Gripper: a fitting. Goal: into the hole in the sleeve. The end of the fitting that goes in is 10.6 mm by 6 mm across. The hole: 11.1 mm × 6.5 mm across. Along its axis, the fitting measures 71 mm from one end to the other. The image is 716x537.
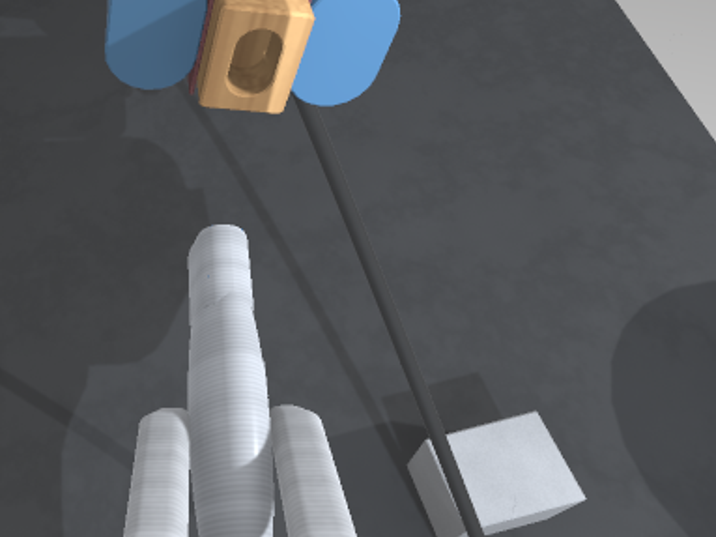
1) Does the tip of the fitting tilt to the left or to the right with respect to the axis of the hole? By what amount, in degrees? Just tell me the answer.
Right, 3°

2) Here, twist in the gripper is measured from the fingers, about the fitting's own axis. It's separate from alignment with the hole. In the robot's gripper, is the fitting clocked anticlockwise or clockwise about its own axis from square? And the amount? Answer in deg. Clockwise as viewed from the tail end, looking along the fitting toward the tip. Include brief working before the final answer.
Across its tip, its midline runs from (194, 242) to (238, 246)
Square in the fingers, that would run from (193, 245) to (239, 243)
So it's rolled about 17° clockwise
=> Clockwise, 17°

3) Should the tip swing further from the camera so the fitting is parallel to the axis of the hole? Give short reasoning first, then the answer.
If it were straight, the fitting would be seen about 52° from end-on
It's seen about 62° from end-on
Its tail end leans 62 - 52 = 10° further from the camera, so its tip points nearer to the camera
=> Yes

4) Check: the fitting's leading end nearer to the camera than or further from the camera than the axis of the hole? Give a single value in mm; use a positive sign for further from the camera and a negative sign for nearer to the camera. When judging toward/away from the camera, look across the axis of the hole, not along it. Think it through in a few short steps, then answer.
Tip at (216, 244), hole at (254, 64)
Gap along the axis ≈ 21.7 mm
Pushed straight in, it lands at (203, 129)
Its miss has a component of 55.5 px further from the camera
Scale that way ≈ 5.39 px/mm
Offset = 55.5 / 5.39 = 10.3 mm
=> +10.3

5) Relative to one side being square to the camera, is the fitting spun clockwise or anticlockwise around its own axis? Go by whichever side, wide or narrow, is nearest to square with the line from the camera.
Clockwise
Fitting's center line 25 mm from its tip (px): (230, 462)
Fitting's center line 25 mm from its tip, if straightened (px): (238, 448)
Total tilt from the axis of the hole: 10°
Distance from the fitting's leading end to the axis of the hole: 13.4 mm
